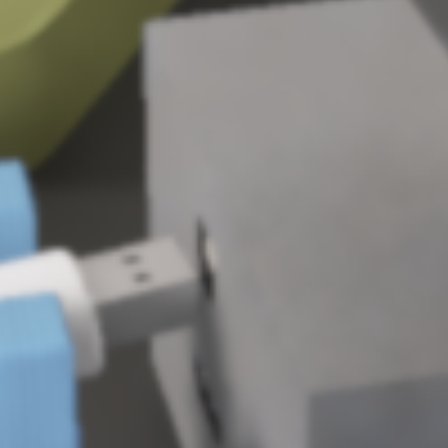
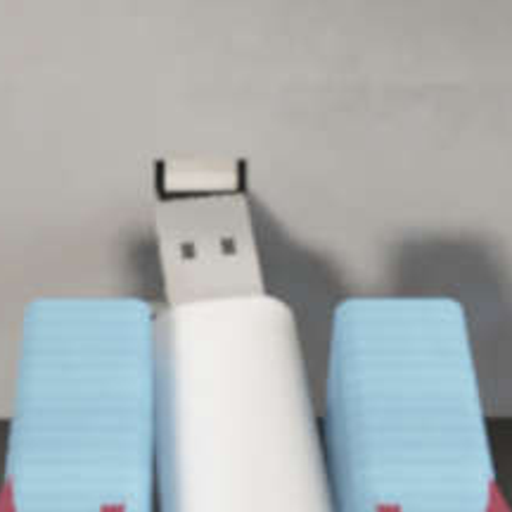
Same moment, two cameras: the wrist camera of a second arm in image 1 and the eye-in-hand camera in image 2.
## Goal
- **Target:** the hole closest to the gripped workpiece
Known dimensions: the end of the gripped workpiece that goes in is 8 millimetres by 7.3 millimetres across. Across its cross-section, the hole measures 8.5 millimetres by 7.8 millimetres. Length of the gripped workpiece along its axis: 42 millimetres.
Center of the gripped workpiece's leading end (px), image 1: [189, 282]
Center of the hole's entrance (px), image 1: [206, 262]
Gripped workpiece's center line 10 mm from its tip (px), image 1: [101, 306]
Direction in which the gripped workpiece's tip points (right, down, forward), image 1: [0.95, -0.24, 0.20]
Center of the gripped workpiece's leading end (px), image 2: [199, 221]
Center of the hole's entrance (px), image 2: [200, 188]
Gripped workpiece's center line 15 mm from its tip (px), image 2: [222, 367]
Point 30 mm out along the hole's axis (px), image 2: [202, 496]
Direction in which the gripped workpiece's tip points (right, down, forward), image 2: [-0.13, -0.66, 0.74]
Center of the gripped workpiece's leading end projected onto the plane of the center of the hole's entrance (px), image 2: [199, 205]
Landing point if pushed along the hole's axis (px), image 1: [205, 280]
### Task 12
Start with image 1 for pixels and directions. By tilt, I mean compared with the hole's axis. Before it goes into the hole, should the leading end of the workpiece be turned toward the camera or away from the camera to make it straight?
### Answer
toward
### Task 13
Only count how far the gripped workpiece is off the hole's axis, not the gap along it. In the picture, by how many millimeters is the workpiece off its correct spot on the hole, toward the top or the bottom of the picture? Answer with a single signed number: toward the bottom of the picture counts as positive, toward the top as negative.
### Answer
+1.9 mm
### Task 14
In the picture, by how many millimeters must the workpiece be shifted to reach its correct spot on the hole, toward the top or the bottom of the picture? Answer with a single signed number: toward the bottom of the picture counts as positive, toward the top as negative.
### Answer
-1.9 mm
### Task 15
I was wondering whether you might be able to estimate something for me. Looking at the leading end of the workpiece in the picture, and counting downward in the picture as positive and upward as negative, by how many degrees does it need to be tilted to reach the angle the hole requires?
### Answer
+7°
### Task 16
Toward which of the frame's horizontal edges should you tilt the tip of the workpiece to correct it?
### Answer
Toward the bottom edge
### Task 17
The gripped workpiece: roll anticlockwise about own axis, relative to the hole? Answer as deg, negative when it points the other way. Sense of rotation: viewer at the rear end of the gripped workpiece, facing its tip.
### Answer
0
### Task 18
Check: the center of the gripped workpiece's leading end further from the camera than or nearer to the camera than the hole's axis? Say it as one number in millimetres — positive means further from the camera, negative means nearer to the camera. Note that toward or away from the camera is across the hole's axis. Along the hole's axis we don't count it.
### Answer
1.5
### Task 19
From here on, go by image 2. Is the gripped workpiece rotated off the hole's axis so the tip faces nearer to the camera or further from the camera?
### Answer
Nearer
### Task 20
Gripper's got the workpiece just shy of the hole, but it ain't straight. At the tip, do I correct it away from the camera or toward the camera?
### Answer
Away
